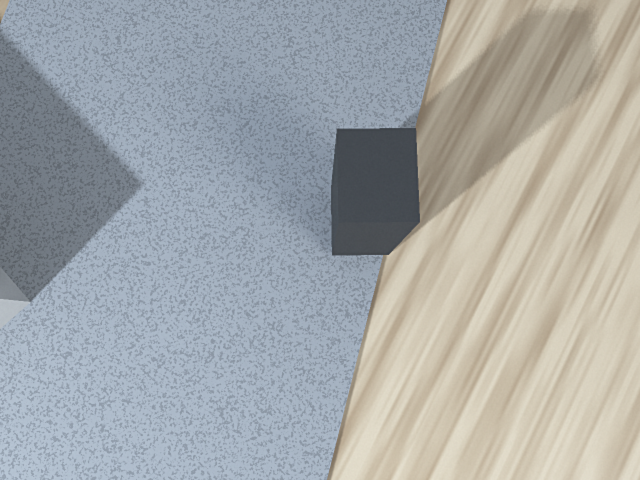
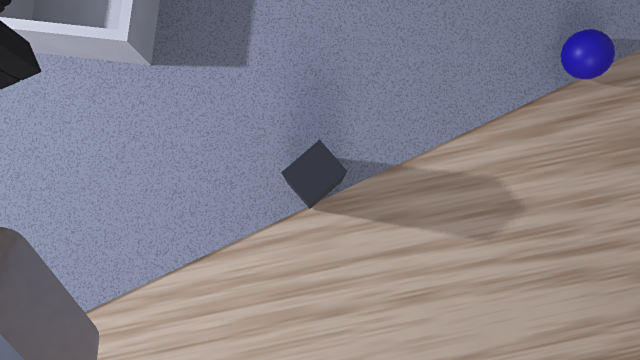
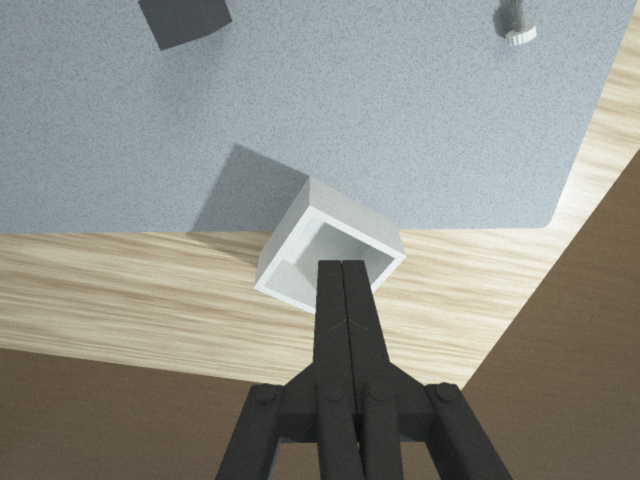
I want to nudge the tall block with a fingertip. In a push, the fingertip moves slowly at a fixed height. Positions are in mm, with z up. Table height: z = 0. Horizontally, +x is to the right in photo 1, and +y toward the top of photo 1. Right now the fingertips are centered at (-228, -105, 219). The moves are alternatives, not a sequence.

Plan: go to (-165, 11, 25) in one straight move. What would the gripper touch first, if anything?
Nothing

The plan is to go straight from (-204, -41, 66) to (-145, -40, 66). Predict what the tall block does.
It starts to tip over.

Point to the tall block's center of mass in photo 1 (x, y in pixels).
(367, 202)
